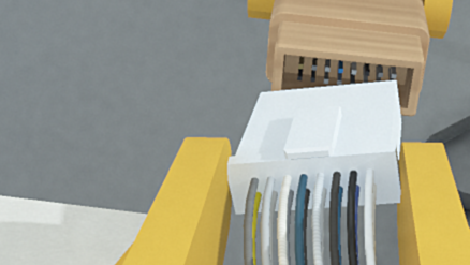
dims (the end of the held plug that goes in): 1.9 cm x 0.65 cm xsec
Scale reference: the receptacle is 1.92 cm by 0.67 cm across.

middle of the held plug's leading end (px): [331, 106]
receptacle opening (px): [346, 81]
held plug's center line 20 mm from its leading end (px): [314, 180]
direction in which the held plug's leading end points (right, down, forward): [0.10, -0.45, 0.89]
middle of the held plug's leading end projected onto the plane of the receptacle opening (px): [332, 80]
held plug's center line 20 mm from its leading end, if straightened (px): [328, 181]

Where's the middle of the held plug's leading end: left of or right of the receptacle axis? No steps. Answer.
left

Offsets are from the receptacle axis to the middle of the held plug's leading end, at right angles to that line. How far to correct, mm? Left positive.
-2 mm

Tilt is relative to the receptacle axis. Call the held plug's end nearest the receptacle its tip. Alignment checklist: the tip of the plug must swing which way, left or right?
left

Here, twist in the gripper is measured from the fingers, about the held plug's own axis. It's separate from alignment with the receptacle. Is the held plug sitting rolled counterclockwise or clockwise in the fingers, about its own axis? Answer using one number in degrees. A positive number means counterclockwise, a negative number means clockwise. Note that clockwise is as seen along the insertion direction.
+9

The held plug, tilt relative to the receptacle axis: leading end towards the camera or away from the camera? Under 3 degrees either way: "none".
none

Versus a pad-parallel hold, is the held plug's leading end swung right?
yes

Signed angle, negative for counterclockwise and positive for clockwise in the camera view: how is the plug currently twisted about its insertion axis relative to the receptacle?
-15°

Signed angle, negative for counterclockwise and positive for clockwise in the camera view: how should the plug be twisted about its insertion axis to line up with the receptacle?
15°
